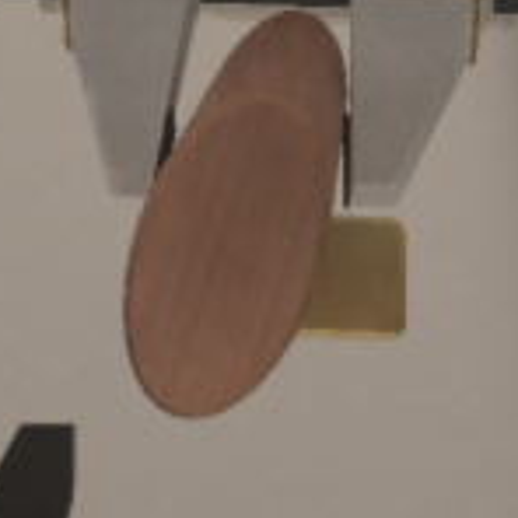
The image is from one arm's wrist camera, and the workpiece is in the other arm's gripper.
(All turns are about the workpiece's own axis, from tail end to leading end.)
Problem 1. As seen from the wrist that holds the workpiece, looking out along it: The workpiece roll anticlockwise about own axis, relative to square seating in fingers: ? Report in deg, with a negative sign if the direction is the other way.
+17
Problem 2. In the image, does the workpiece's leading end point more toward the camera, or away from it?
toward
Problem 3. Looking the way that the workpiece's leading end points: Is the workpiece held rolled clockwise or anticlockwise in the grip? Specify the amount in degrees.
anticlockwise, 17°
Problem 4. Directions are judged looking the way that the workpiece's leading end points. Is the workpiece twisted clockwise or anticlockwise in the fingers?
anticlockwise
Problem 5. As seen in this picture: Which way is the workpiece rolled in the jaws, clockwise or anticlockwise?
clockwise
